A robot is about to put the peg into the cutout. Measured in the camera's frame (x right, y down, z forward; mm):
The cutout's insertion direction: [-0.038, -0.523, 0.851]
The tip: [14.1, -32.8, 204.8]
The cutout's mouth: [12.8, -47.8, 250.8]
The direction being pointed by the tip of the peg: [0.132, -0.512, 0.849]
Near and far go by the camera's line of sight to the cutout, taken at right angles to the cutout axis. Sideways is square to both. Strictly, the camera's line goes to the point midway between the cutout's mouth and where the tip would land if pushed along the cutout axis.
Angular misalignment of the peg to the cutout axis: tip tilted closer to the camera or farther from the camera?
Farther
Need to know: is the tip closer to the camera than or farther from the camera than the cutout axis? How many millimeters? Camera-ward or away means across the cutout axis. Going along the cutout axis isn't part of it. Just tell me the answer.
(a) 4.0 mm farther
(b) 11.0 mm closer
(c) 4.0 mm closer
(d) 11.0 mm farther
b
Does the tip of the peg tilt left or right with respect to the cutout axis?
Right
